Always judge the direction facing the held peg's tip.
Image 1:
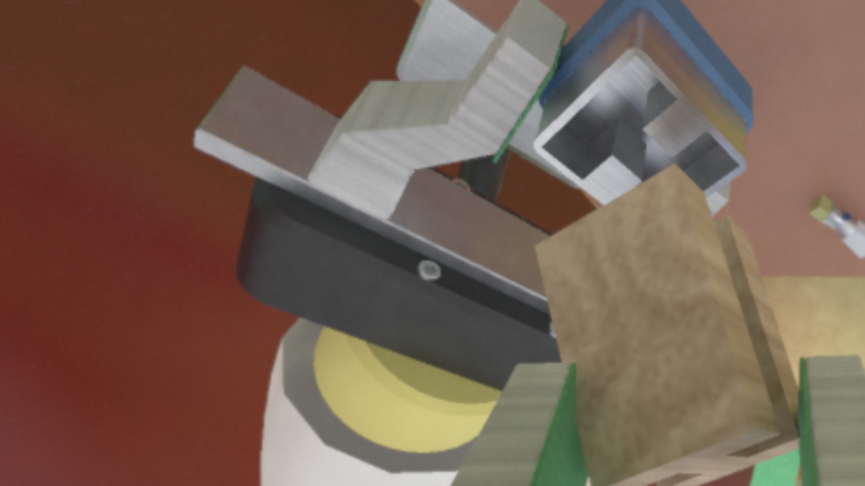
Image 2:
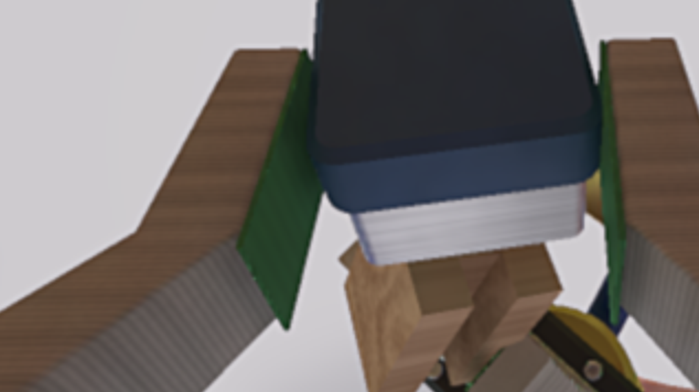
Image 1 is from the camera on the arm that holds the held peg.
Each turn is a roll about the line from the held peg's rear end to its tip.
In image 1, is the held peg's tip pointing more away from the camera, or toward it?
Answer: away
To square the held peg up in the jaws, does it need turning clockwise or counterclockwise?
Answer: counterclockwise
